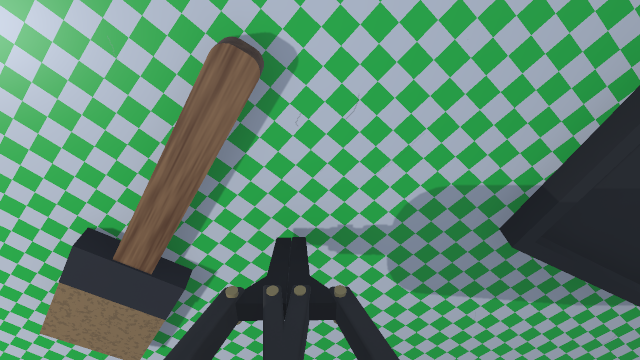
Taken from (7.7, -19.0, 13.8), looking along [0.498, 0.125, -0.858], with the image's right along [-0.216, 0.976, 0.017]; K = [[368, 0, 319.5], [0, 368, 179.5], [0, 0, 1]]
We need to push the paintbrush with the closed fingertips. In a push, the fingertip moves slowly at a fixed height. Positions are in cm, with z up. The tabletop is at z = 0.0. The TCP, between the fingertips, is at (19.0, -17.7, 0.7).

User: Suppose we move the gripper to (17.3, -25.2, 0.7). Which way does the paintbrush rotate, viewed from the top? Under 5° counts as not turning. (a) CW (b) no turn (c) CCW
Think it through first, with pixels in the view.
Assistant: The push goes from (291, 245) to (120, 185).
In the view, it goes mostly left.
The center of mass is at (137, 258).
The push's line passes above the center of mass.
Pushing left, above the center of mass, turns it counterclockwise.
Answer: c

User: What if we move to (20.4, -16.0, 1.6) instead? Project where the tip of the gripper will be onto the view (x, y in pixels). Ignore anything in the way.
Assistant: (319, 285)

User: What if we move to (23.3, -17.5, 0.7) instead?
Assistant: (280, 308)

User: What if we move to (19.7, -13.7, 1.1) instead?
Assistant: (370, 275)

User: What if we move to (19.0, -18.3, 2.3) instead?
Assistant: (274, 268)

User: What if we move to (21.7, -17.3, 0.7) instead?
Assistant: (288, 286)
